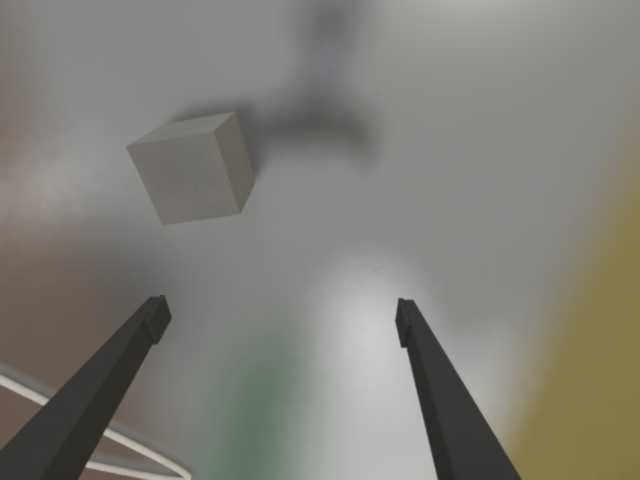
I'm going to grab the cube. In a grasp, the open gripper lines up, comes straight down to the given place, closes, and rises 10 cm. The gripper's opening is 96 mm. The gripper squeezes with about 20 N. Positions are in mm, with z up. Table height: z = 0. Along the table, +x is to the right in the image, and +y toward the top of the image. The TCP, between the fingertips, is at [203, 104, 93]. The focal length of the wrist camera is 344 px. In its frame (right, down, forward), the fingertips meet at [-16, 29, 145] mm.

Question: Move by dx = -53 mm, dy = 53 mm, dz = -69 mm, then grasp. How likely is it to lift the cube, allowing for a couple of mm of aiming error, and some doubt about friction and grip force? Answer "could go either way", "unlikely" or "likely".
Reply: likely

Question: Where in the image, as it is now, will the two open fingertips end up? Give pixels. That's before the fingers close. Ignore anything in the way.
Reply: [97, 135] and [282, 135]

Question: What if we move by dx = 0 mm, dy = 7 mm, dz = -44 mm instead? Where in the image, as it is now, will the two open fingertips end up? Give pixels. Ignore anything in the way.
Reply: [199, 238] and [383, 239]
